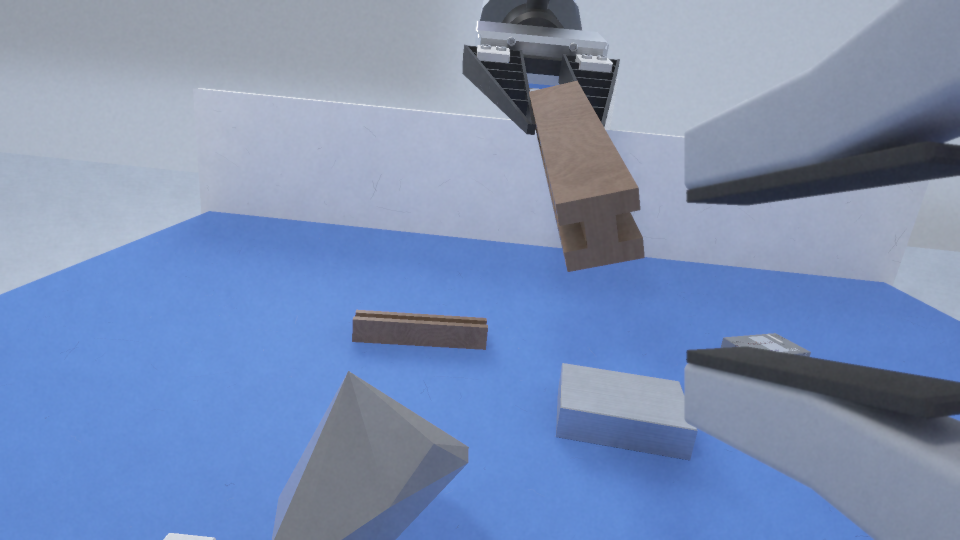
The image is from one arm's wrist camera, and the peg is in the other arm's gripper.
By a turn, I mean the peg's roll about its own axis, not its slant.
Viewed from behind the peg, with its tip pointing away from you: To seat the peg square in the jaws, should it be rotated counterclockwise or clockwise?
Counterclockwise
